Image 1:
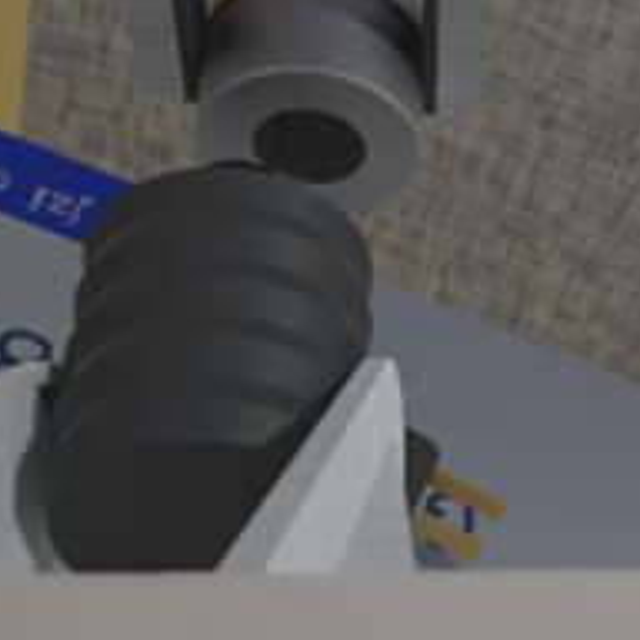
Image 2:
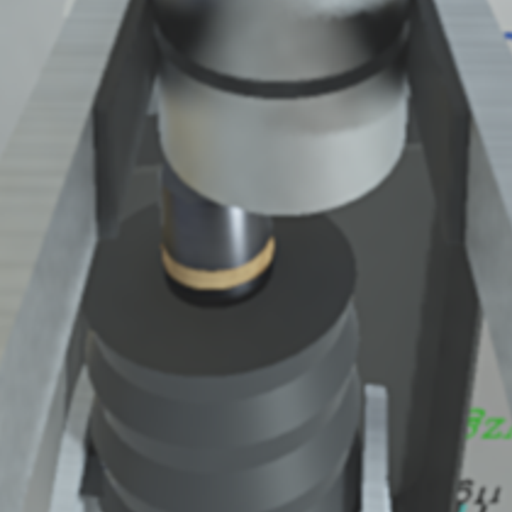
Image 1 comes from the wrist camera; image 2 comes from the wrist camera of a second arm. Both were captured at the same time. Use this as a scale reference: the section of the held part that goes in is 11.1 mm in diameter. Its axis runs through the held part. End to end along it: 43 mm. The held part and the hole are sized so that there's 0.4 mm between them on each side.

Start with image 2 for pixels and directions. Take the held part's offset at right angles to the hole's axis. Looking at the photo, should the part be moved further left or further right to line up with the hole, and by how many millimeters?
Further right, 6.9 mm
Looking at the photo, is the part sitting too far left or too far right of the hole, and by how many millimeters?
Too far left, 6.9 mm
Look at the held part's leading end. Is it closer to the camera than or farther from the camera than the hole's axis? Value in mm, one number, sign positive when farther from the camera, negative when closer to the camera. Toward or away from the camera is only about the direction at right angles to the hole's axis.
1.4
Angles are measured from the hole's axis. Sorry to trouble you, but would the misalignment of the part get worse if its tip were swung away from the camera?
Yes
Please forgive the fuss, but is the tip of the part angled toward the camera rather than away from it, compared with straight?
No
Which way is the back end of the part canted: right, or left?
It's canted right.
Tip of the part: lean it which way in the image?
Right
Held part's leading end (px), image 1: x=237, y=198
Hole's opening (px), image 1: x=309, y=147
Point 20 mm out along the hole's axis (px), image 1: x=296, y=301
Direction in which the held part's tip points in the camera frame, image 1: [-0.11, -0.75, 0.66]
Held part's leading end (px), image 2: x=213, y=168
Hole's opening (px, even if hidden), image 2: x=282, y=124
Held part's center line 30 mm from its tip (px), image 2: x=228, y=433
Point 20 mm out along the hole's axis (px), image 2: x=283, y=285
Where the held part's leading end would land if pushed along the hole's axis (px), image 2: x=211, y=116
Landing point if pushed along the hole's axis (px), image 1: x=242, y=151
